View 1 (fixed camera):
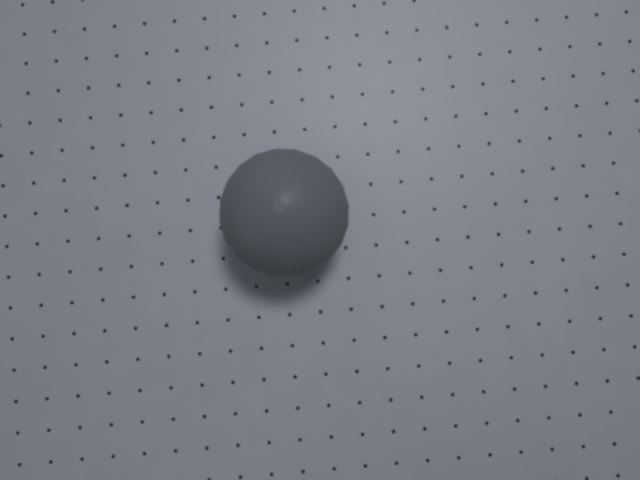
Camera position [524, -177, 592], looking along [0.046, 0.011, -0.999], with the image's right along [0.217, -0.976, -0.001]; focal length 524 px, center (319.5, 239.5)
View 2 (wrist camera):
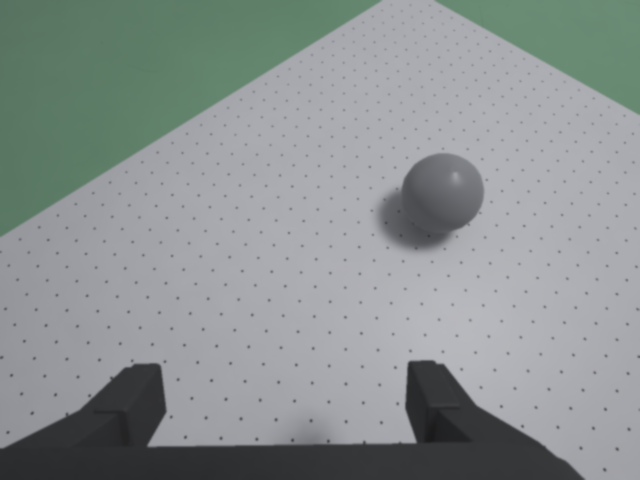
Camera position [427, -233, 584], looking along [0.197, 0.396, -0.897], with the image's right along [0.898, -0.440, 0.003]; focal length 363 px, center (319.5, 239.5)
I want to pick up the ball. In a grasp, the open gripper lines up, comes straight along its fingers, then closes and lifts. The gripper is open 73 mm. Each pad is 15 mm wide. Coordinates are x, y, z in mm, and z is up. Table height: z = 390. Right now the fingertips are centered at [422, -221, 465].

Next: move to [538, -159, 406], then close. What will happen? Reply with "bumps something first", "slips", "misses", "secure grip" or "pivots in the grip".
secure grip

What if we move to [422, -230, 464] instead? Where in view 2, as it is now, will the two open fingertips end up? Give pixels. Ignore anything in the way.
[173, 417] and [421, 414]

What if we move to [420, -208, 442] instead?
[175, 360] and [370, 358]

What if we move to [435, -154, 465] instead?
[150, 202] and [341, 201]

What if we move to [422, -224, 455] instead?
[179, 400] and [404, 398]
